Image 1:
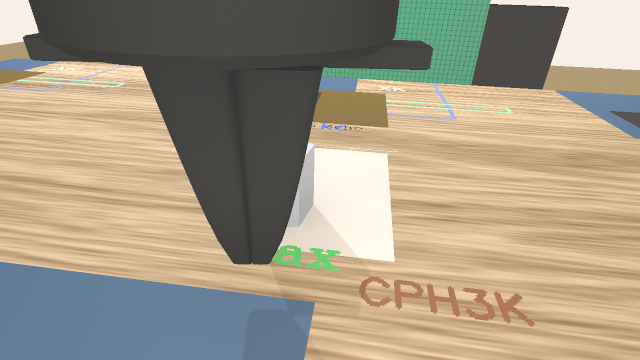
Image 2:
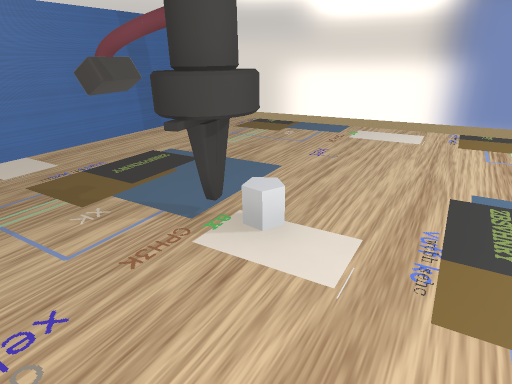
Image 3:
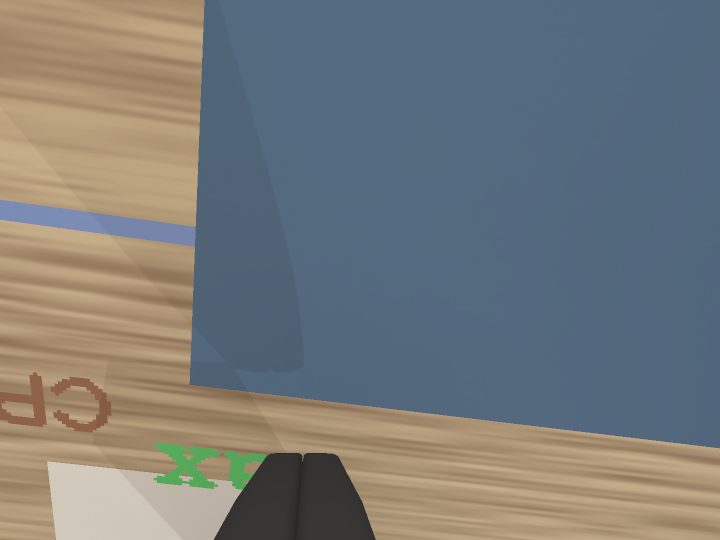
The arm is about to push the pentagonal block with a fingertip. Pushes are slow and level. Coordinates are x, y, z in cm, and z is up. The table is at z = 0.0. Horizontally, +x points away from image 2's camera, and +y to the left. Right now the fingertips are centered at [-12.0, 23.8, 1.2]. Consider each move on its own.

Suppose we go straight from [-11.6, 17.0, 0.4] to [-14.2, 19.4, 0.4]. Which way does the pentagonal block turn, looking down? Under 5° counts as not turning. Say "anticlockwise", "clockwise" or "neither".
neither

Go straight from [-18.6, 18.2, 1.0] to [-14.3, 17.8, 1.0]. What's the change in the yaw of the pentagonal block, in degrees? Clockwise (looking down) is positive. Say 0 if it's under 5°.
-37

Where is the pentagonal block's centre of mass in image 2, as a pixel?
[263, 202]

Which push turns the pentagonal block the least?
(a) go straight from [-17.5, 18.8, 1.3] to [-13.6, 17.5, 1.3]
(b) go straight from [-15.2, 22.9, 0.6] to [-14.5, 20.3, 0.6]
(b)

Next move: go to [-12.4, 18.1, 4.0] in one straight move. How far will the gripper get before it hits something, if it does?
About 3.5 cm

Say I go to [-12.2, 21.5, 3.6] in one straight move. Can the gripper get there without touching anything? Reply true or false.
true

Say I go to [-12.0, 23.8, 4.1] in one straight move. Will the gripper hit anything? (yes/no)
no

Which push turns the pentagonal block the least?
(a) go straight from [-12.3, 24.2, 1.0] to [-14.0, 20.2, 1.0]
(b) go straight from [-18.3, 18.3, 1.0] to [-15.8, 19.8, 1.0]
(a)

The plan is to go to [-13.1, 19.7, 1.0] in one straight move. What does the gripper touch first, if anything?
The pentagonal block

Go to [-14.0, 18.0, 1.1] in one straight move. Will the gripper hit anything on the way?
Yes.
